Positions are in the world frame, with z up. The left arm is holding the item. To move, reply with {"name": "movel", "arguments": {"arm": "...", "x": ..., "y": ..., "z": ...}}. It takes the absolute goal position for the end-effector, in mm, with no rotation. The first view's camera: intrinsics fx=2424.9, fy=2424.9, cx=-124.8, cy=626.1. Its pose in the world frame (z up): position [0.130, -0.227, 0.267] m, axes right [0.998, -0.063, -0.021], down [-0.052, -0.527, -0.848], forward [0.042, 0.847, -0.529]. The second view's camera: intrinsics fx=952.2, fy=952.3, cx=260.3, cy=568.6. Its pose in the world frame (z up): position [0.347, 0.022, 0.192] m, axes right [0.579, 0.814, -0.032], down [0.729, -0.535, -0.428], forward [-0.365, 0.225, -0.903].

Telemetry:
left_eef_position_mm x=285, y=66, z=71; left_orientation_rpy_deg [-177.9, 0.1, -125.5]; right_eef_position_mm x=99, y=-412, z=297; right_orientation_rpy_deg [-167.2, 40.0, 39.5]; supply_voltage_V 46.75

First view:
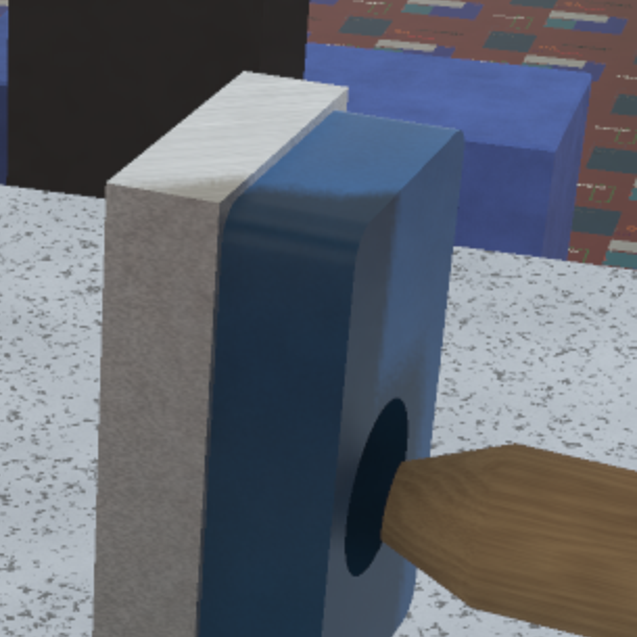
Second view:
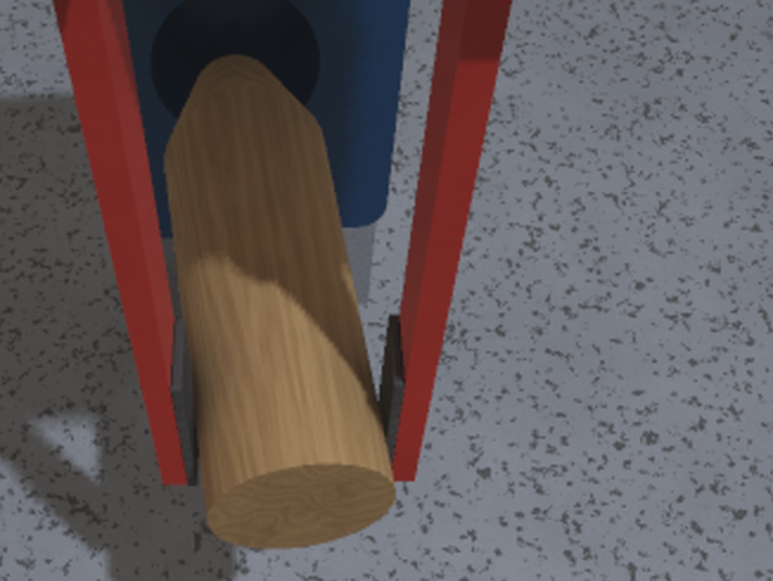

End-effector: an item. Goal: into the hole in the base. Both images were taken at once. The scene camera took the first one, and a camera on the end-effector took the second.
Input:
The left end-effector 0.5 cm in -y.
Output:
{"name": "movel", "arguments": {"arm": "left", "x": 285, "y": 61, "z": 71}}
